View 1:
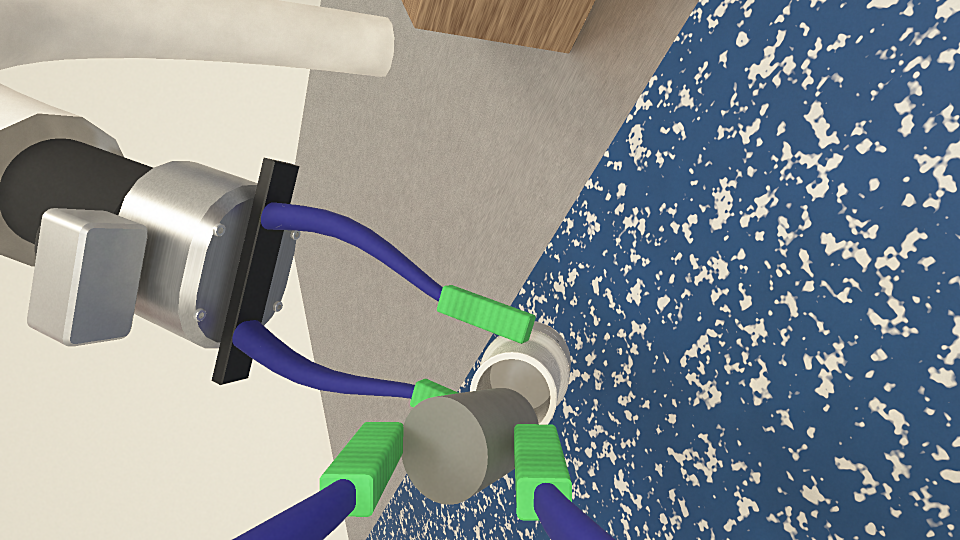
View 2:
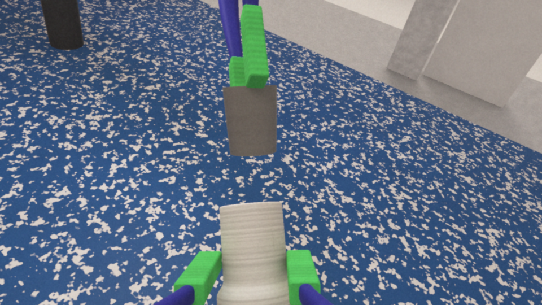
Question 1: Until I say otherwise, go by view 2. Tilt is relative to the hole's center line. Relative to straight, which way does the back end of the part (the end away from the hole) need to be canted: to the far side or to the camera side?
Far side
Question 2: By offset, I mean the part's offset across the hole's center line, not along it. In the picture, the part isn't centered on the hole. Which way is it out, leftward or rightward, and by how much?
Rightward, 2.9 mm
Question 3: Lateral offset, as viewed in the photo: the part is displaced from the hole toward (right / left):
Right
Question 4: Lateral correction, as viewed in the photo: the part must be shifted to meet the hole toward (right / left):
Left
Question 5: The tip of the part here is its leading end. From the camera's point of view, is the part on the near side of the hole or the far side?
The far side.
